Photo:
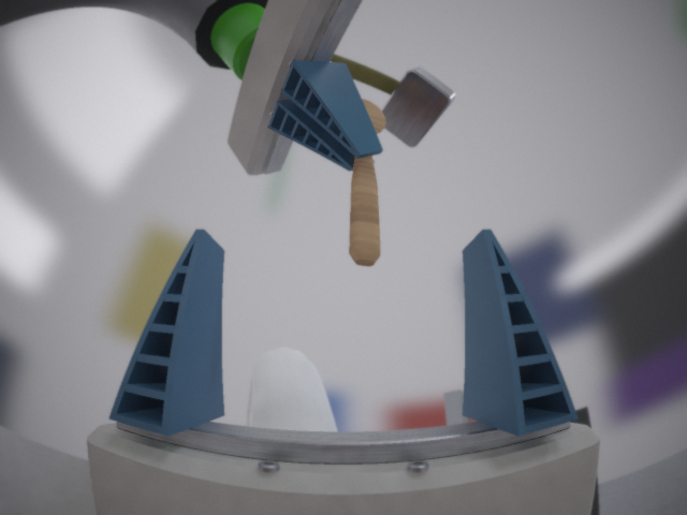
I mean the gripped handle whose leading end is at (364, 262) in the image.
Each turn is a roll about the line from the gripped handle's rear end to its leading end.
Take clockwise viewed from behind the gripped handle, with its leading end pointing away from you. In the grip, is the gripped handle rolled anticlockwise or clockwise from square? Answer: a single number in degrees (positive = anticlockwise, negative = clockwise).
-14
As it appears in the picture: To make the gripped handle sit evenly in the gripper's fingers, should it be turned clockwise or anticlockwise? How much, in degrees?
clockwise, 14°
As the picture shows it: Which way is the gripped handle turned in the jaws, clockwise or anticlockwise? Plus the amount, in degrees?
anticlockwise, 14°
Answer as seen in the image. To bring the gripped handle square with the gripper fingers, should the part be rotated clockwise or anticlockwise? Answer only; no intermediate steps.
clockwise
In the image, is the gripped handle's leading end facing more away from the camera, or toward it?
toward
